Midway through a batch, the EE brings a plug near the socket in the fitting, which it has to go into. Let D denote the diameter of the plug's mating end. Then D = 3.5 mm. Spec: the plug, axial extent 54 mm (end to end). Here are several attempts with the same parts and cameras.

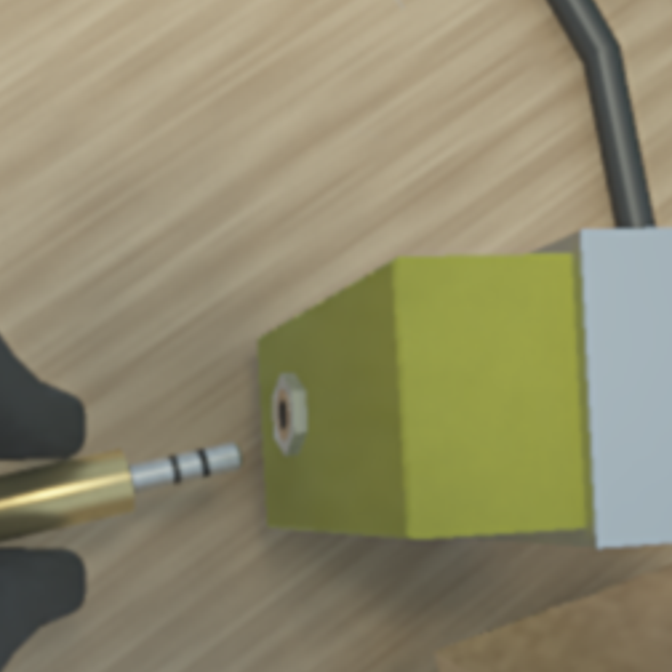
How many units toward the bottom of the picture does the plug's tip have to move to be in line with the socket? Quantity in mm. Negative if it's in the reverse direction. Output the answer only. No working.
-4.5
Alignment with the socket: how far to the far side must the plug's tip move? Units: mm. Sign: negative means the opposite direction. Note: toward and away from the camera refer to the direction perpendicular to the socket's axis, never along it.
-3.7
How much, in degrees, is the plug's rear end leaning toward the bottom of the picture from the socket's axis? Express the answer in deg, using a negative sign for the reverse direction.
10
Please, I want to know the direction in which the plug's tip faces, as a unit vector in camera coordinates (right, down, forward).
[0.96, -0.22, 0.18]

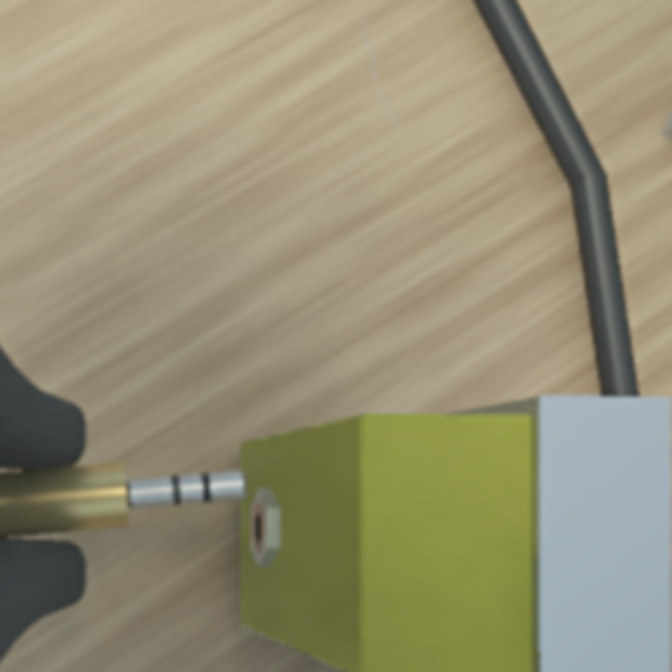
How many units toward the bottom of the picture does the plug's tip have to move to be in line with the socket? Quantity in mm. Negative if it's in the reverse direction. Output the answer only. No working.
5.2
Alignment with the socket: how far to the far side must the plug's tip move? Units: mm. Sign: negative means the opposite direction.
5.7
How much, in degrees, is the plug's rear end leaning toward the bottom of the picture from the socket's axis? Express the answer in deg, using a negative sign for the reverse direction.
5
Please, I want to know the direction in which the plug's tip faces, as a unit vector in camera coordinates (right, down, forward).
[1.00, -0.08, 0.04]

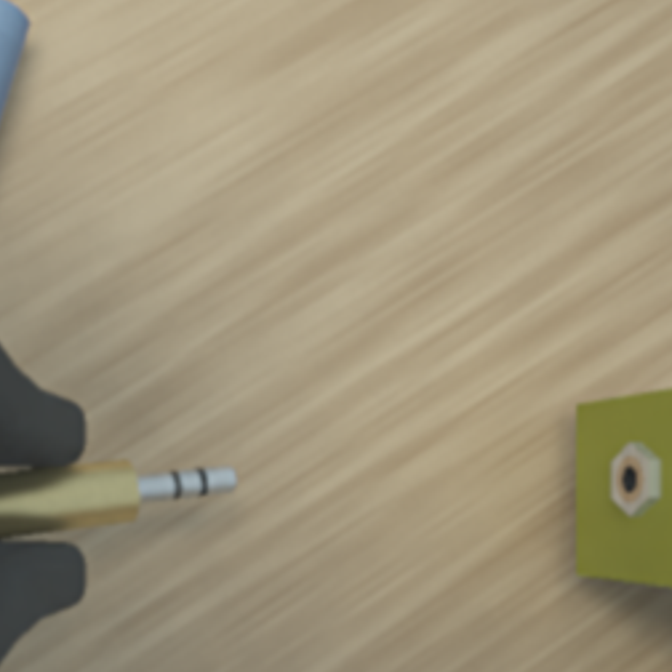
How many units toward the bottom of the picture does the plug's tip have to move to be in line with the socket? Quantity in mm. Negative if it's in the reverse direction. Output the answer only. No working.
-0.1
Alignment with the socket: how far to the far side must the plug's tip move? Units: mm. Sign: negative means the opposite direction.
-2.7
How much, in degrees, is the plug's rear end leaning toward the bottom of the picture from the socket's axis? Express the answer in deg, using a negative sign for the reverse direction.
6
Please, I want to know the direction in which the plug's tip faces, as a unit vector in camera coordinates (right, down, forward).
[0.92, -0.11, 0.37]
